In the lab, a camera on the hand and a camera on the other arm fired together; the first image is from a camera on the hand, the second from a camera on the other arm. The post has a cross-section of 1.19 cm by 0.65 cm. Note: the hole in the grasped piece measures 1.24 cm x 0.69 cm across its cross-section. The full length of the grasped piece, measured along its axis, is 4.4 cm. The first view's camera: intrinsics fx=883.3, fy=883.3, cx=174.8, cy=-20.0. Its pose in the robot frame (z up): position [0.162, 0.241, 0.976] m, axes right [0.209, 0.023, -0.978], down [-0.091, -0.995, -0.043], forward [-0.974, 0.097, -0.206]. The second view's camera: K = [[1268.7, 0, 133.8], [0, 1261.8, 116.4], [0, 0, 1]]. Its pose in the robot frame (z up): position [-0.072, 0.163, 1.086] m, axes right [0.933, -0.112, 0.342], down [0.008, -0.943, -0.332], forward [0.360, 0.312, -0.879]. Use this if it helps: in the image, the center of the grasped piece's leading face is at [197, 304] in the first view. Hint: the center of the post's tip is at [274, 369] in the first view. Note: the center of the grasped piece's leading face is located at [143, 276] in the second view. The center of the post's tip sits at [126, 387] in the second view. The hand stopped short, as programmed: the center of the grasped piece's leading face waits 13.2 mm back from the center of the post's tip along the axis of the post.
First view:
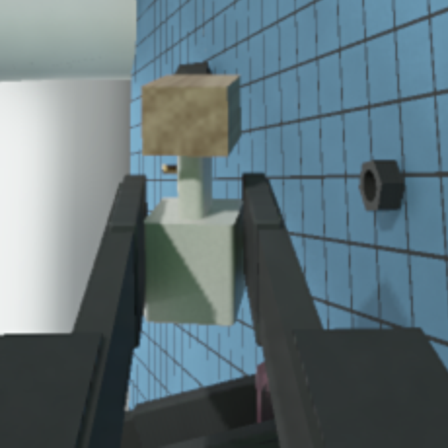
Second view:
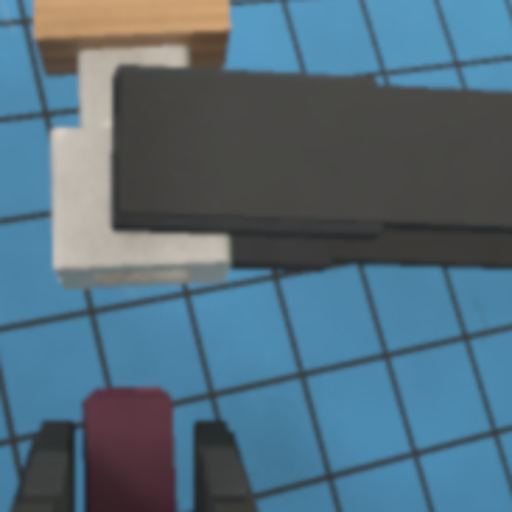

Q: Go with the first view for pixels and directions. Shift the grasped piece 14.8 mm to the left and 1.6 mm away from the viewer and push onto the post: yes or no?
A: No. That move goes the wrong way. Roll the grasped piece 9 degrees anticlockwise, as seen from its tail end. Move the grasped piece 14.8 mm to the right and 1.6 mm away from the viewer. Then guide it straight on.
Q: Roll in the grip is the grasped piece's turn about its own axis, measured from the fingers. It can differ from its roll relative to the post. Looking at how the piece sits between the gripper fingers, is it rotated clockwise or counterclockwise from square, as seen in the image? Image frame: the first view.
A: Clockwise
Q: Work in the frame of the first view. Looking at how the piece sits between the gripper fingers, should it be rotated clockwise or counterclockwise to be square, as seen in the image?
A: Counterclockwise
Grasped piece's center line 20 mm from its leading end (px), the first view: [195, 201]
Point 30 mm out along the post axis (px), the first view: [270, 215]
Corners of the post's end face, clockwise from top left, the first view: [264, 360], [280, 360], [285, 378], [268, 379]
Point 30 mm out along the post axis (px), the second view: [118, 179]
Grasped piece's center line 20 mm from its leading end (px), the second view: [137, 130]
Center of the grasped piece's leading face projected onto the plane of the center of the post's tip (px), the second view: [147, 378]
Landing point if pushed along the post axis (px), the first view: [198, 372]
